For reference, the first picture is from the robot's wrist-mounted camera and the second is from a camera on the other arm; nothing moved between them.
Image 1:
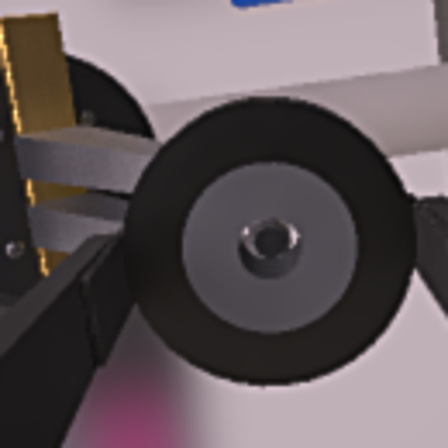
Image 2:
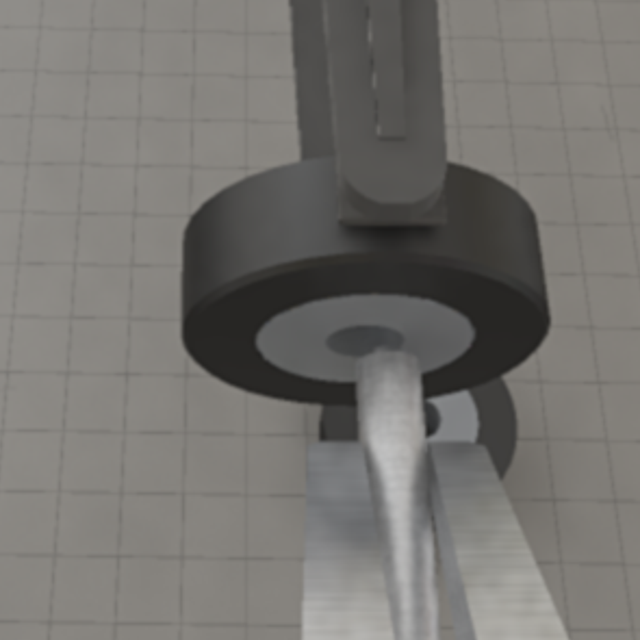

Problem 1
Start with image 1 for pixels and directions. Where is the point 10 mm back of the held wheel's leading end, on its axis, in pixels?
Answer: [269, 244]
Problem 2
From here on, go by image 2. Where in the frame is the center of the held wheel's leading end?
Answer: [364, 341]
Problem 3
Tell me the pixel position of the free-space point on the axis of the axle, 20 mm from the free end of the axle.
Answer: [377, 211]
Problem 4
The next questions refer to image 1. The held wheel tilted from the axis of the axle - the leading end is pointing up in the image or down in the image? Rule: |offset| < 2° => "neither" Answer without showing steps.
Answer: neither
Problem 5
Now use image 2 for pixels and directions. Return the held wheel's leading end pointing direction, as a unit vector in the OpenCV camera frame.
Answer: [0.00, 0.83, -0.55]
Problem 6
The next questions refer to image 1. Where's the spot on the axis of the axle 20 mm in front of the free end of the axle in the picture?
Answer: [270, 274]
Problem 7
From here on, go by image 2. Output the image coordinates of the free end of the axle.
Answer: [386, 355]
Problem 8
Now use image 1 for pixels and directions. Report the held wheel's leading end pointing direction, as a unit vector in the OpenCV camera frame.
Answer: [-0.01, -0.23, 0.97]
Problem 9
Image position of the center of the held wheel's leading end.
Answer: [269, 230]
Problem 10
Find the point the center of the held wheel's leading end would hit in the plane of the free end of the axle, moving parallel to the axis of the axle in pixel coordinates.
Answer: [269, 228]
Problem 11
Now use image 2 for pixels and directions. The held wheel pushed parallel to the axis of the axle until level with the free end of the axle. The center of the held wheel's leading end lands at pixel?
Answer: [365, 355]
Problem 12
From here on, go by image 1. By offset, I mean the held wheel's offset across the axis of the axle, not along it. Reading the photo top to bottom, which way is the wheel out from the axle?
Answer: Toward the top
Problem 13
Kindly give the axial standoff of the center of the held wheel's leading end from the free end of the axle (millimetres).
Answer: 2
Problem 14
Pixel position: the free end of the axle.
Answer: [269, 243]
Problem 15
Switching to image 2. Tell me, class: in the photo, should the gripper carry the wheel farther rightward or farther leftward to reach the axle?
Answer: It should carry it farther rightward.
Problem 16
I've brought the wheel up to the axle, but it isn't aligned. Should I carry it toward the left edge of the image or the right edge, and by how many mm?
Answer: The right edge, 3 mm
